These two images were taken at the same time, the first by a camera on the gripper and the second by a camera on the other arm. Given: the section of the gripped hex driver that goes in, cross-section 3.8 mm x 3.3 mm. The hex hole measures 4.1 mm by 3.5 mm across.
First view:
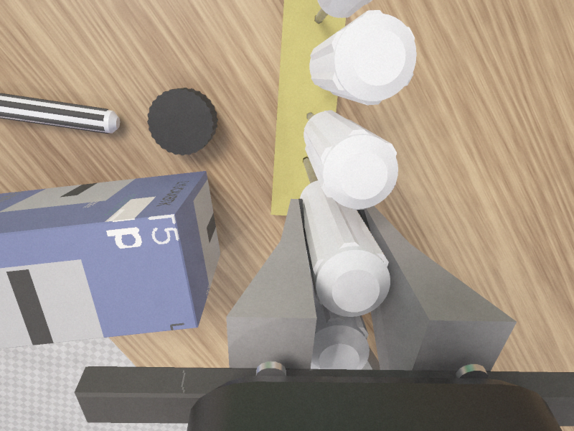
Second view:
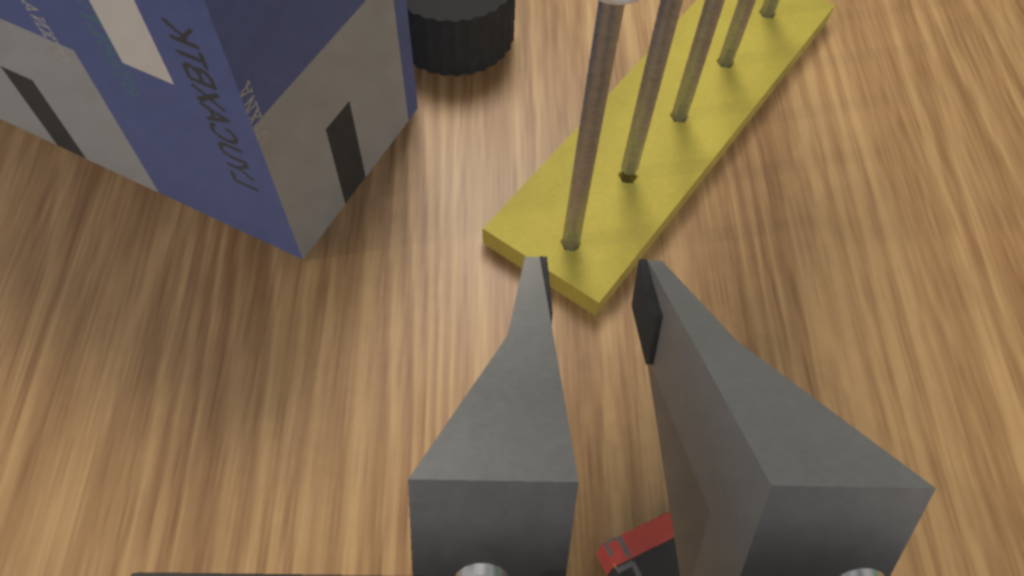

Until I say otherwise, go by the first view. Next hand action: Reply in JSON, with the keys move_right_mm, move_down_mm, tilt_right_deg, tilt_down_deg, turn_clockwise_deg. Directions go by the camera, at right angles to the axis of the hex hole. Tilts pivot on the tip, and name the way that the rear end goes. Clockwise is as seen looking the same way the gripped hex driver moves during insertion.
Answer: {"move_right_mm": 0.1, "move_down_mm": 0.0, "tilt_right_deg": 0, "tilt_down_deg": 0, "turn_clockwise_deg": 2}
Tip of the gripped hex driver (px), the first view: [306, 161]
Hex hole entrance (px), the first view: [306, 160]
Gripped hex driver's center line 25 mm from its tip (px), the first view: [310, 172]
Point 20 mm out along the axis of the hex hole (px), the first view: [309, 168]
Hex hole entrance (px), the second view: [627, 175]
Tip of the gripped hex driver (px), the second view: [629, 169]
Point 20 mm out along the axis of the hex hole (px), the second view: [643, 112]
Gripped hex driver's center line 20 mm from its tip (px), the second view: [645, 104]
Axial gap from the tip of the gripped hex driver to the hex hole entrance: 2.3 mm
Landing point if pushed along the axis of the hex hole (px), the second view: [627, 175]
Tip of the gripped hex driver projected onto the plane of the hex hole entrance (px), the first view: [306, 160]
